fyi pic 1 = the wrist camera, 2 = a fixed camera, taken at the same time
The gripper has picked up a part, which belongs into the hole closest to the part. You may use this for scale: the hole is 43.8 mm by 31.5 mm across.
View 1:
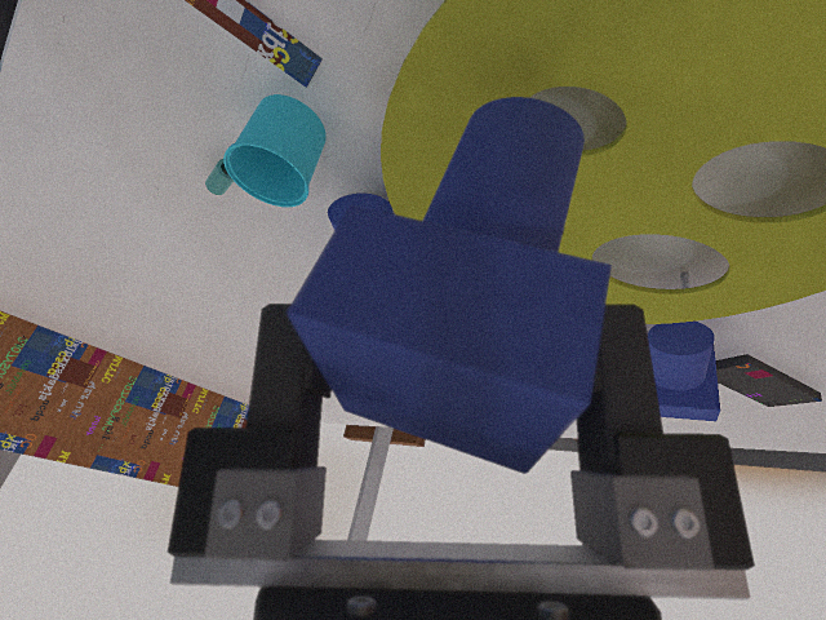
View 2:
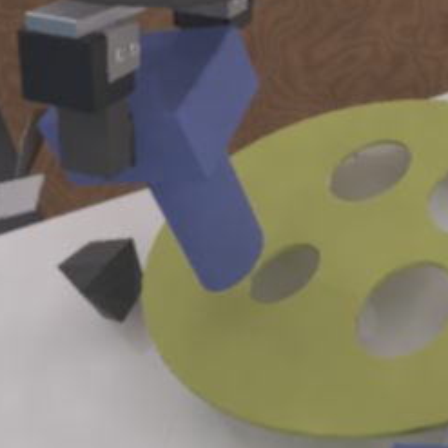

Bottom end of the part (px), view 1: (523, 136)

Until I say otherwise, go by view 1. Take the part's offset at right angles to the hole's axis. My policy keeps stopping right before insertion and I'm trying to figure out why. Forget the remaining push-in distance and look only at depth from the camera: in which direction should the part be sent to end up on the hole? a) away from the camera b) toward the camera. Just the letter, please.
a

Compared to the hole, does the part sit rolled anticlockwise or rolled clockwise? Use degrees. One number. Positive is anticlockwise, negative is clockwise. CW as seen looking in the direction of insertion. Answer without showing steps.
+14
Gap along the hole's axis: 27 mm
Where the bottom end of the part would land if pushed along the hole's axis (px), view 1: (530, 88)
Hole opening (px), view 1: (571, 123)
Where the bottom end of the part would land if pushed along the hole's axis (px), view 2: (243, 297)
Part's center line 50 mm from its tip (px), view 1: (488, 238)
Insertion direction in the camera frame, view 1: [0.21, -0.88, 0.43]
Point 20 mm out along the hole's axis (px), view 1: (568, 159)

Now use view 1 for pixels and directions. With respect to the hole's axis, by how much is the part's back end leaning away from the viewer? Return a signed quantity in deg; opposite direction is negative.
-5

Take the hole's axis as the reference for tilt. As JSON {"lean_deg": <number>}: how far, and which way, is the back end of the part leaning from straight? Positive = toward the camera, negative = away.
{"lean_deg": 5}
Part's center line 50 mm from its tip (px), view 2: (192, 176)
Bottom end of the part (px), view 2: (231, 255)

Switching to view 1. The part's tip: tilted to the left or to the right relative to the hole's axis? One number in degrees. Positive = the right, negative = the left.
+7

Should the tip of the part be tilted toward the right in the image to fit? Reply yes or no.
no
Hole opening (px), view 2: (284, 271)
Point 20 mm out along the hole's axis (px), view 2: (276, 240)
